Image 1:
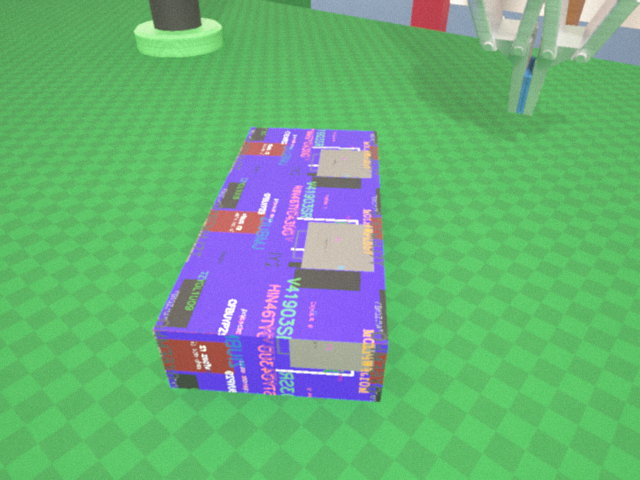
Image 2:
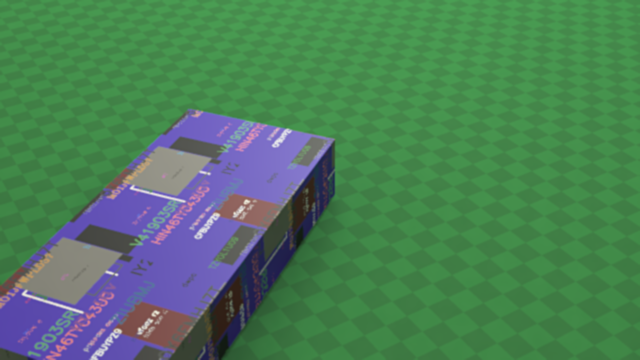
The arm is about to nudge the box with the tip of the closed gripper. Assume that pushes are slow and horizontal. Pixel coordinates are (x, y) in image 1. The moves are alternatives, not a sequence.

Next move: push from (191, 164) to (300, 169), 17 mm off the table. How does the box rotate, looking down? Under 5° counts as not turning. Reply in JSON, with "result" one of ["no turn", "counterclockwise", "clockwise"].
{"result": "clockwise"}

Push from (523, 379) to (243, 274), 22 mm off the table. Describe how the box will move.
It slides, and turns clockwise by about 35° (seen from above).

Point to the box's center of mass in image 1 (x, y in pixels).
(298, 228)
